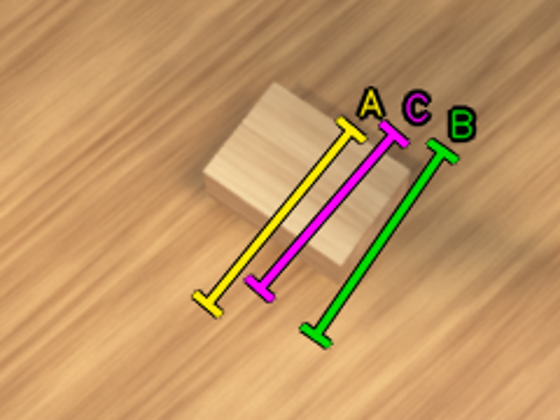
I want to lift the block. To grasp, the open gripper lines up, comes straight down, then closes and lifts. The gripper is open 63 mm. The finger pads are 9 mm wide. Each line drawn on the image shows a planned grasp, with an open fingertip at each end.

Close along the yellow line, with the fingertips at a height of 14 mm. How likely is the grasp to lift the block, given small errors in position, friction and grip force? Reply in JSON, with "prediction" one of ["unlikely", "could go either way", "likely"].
{"prediction": "likely"}
